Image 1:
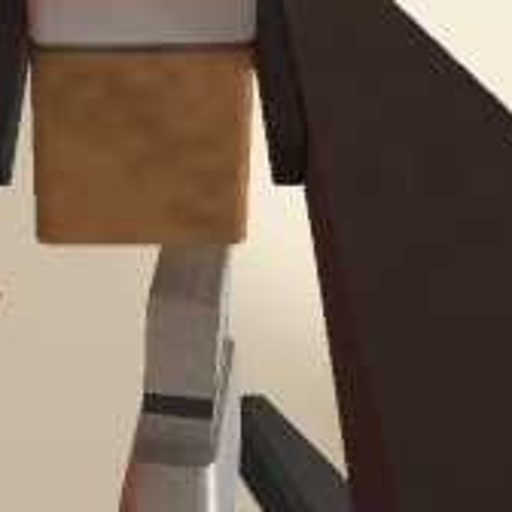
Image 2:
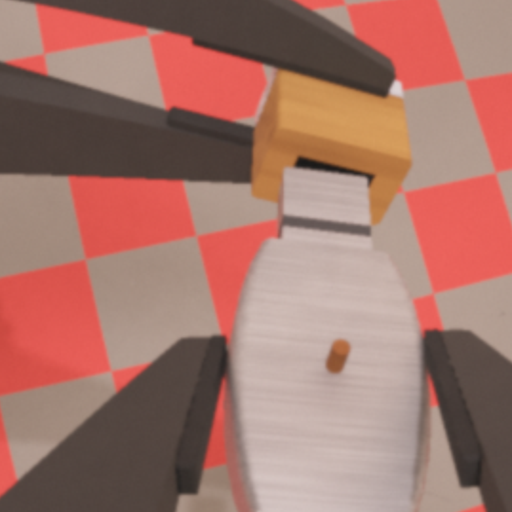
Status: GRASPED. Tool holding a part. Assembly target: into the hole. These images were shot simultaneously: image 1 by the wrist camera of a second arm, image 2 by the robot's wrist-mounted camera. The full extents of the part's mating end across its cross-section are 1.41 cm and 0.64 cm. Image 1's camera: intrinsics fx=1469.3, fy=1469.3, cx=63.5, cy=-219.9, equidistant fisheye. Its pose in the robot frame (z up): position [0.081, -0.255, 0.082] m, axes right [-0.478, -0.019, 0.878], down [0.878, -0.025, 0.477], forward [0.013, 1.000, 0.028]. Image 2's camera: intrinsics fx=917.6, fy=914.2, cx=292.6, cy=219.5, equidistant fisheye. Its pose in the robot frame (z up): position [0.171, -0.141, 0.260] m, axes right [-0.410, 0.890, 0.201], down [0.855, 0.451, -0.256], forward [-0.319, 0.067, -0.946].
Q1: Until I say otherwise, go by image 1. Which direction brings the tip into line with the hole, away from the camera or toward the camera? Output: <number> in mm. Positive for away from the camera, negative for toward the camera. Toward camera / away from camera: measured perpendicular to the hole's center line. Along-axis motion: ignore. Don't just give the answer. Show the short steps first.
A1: Image 1: tip at (192, 254), hole at (141, 165)
Image 2: tip at (322, 185), hole at (330, 178)
Let g be the gap along the axis, d the offset away from image 1's camera, and s the offset to the right in image 1
s ≈ 4.8 mm
In image 1 it looks 8.2 mm out along the axis: 0.85 g - 0.53 d + 0.01 s = 8.2
In image 2 it looks -1.5 mm across the axis (right is positive): 0.94 d + 0.34 s = -1.5
Solving: g = 7.5 mm, d = -3.3 mm
Answer: 3.3
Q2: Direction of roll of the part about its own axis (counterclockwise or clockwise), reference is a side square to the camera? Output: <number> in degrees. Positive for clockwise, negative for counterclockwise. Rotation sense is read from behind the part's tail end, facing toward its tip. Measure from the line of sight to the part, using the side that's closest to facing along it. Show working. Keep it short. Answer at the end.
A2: Across its tip, its midline runs from (159, 251) to (226, 257)
Square to the camera, that would run from (159, 253) to (226, 256)
So it's rolled about 5° counterclockwise
Answer: -5
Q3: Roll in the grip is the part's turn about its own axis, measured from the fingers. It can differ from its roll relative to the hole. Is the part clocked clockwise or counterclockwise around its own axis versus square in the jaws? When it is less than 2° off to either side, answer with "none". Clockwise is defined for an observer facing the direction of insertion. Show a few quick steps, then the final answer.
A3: Across its tip, its midline runs from (159, 251) to (226, 257)
Square in the fingers, that would run from (161, 247) to (224, 261)
So it's rolled about 12° clockwise
Answer: clockwise
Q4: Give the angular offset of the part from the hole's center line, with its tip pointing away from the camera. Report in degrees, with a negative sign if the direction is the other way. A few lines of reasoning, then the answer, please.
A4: Tip at (192, 254)
30 mm back along its center line: (179, 486)
If it were straight, that would be at (185, 487)
The difference has a component of 0.4 px away from the camera
At about 6.7 px/mm, that's 0.4 / 6.7 = 0.1 mm
Its tail end leans asin(0.1 / 30) = 0° that way
Answer: 0
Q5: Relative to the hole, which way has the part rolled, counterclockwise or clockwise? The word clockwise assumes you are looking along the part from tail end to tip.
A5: counterclockwise
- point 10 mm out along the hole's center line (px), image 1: (141, 254)
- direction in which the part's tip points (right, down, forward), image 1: [0.00, -0.95, -0.30]
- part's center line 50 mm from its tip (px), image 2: (327, 445)
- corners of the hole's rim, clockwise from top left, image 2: (298, 155), (376, 174), (362, 201), (285, 183)
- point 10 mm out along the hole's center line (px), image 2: (332, 218)
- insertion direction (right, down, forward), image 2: [0.00, -0.71, 0.70]
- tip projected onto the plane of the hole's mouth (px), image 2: (321, 155)
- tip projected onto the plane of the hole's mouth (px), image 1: (194, 185)
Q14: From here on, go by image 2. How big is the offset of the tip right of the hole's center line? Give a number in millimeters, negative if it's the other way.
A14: -1.6
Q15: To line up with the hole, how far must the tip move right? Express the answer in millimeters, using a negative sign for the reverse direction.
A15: 1.6
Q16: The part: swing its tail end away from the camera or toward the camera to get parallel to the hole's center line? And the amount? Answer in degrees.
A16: toward, 1°
